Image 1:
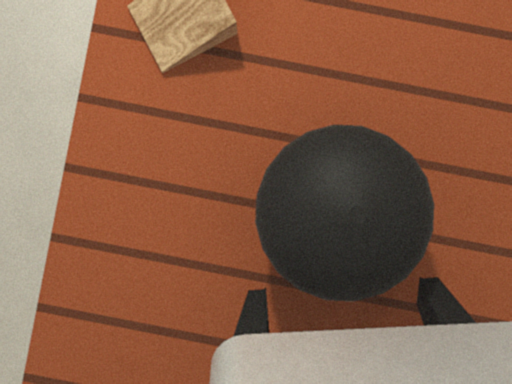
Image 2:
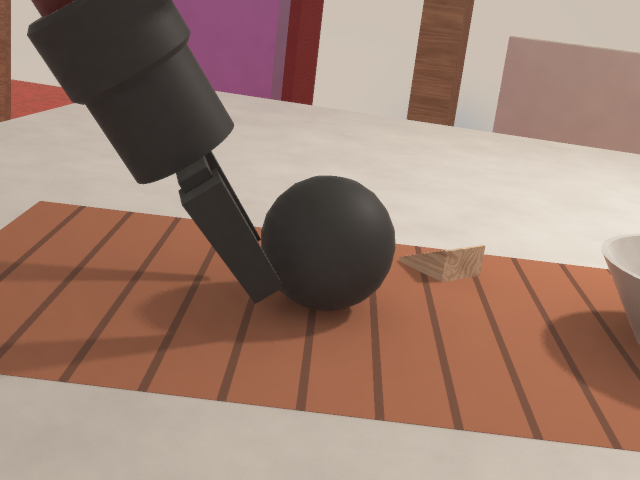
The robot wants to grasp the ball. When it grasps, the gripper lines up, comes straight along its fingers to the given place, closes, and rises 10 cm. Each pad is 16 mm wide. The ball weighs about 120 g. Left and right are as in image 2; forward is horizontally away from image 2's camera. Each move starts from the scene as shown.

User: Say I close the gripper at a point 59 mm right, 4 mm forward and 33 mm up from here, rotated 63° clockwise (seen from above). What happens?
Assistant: A finger hits the ball on the way in.

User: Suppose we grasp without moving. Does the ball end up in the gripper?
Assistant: No.

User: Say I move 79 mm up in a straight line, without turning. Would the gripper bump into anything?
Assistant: No.

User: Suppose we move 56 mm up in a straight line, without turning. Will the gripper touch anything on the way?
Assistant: No.
